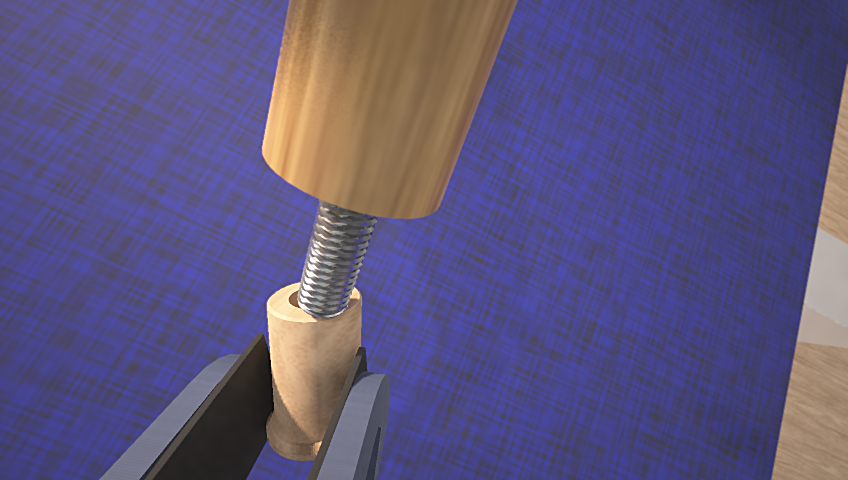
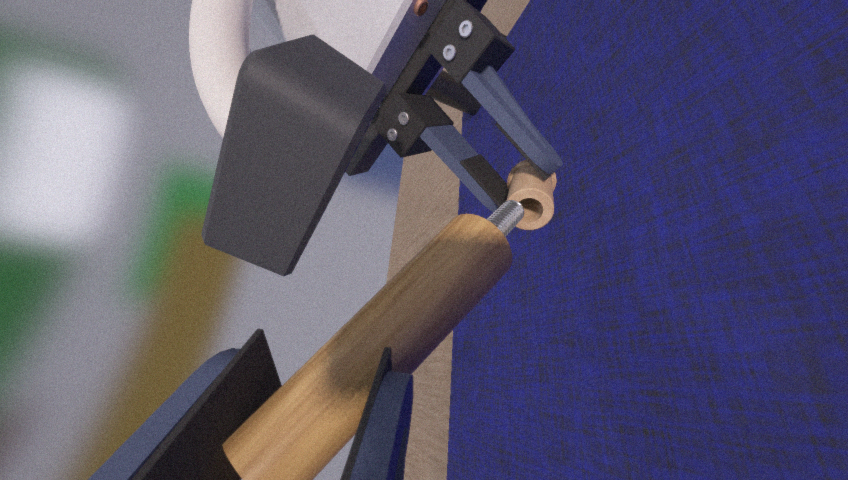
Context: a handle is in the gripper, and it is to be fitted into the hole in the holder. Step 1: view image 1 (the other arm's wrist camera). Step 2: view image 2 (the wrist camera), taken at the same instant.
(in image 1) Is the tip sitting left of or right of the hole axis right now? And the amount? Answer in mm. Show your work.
Tip at (323, 300), hole at (316, 296)
Gap along the axis ≈ 1.5 mm
Pushed straight in, it lands at (323, 309)
Its miss has a component of 6.3 px right
Scale that way ≈ 6.33 px/mm
Offset = 6.3 / 6.33 = 1.0 mm
=> right, 1.0 mm
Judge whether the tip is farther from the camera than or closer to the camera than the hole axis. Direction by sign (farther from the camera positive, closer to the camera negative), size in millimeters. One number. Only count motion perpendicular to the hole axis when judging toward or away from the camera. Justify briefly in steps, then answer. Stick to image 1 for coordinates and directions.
Image 1: tip at (323, 300), hole at (316, 296)
Image 2: tip at (513, 210), hole at (528, 210)
Let g be the gap along the axis, d the offset away from image 1's camera, and s the offset to the right in image 1
s ≈ 1.0 mm
In image 1 it looks -0.7 mm out along the axis: 0.9 g + 0.44 d = -0.7
In image 2 it looks -4.8 mm across the axis (right is positive): 0.94 d - 0.33 s = -4.8
Solving: g = 1.5 mm, d = -4.8 mm
=> -4.8
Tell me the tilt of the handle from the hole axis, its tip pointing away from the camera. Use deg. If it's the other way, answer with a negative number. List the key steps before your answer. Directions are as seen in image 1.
If it were straight, the handle would be seen about 63° from end-on
It's seen about 45° from end-on
Its rear end leans 63 - 45 = 18° closer to the camera, so its tip points farther from the camera
=> 18
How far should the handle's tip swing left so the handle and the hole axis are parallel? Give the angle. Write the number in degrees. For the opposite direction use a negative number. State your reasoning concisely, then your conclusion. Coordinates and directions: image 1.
Tip at (323, 300)
30 mm back along its center line: (376, 114)
If it were straight, that would be at (320, 97)
The difference has a component of 50.2 px right
At about 8.43 px/mm, that's 50.2 / 8.43 = 6.0 mm
Its rear end leans asin(6.0 / 30) = 12° that way, so its tip points left
=> -12
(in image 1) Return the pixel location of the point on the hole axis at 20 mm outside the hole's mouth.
(314, 180)
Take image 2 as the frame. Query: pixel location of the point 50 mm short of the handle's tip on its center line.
(417, 308)
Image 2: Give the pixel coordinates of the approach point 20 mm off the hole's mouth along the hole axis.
(526, 242)
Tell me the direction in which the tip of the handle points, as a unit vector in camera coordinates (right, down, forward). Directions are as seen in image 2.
[0.62, -0.53, 0.59]
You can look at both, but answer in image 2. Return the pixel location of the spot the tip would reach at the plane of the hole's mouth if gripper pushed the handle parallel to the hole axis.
(514, 208)
